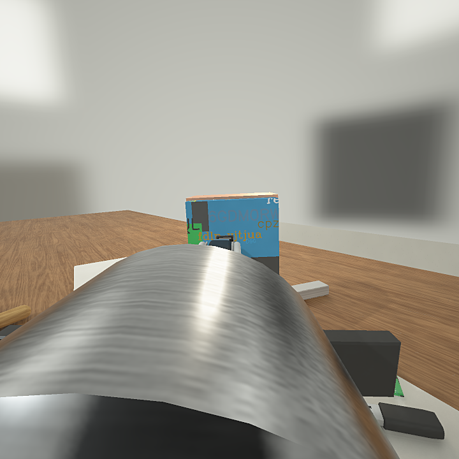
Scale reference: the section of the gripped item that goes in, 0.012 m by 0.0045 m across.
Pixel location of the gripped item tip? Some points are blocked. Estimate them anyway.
[221, 241]
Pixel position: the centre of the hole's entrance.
[225, 239]
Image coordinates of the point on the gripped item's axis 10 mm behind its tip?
[220, 245]
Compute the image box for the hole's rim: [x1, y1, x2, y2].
[216, 236, 233, 243]
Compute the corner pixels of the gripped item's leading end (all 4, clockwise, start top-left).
[213, 239], [229, 239], [229, 244], [213, 244]
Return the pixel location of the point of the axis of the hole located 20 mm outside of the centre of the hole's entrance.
[224, 245]
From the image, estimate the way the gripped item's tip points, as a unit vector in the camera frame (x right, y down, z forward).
[0.03, -0.18, 0.98]
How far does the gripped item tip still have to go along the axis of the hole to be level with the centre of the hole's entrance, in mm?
Can't tell exactly from nearly end-on: probably 0 to 17 mm. A look from the side would settle it.
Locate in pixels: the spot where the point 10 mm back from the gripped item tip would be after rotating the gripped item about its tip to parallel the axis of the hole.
[220, 245]
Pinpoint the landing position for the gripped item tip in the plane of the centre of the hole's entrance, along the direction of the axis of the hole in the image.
[221, 239]
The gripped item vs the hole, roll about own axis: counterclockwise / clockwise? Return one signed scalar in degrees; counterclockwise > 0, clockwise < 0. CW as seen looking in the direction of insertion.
-2.6
